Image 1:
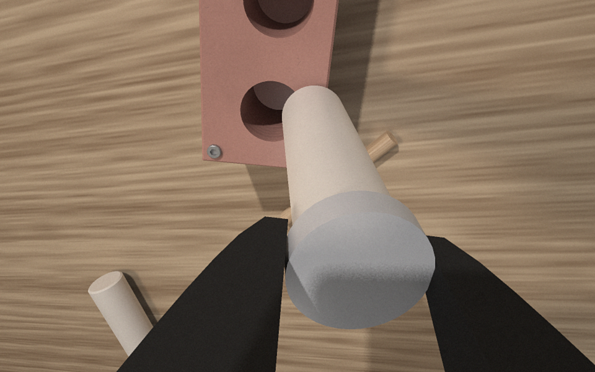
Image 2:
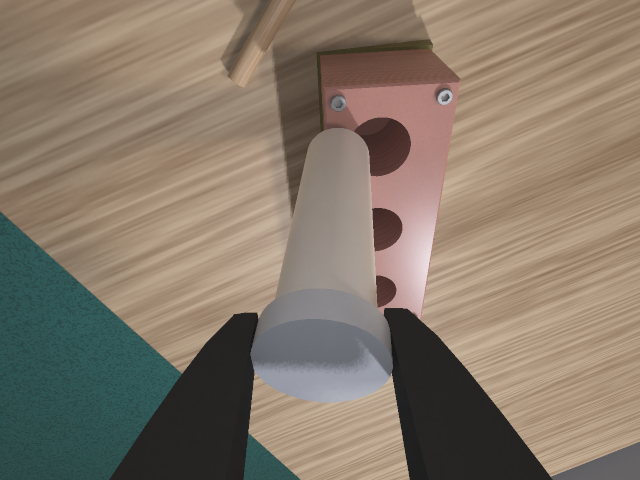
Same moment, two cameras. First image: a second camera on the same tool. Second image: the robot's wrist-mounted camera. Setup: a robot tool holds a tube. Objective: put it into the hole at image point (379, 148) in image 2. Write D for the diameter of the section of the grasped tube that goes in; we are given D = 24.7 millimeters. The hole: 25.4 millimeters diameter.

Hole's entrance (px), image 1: [271, 112]
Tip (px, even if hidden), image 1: [312, 115]
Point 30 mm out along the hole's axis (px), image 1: [264, 140]
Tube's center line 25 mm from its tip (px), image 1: [320, 139]
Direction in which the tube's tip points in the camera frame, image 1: [-0.07, -0.48, 0.87]
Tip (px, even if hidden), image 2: [338, 156]
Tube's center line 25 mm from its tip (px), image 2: [335, 189]
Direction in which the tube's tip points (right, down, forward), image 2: [0.07, -0.63, 0.78]
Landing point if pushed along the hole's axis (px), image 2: [337, 153]
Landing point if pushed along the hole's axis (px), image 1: [312, 113]

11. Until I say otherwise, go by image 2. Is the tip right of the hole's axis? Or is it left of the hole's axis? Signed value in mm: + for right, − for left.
-16.5

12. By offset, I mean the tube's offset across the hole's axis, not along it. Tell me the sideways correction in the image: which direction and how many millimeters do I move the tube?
Right, 16.5 mm

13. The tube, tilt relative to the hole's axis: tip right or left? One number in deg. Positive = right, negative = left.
5

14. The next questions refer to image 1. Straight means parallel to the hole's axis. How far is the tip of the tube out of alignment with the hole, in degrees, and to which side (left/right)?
6 degrees, left
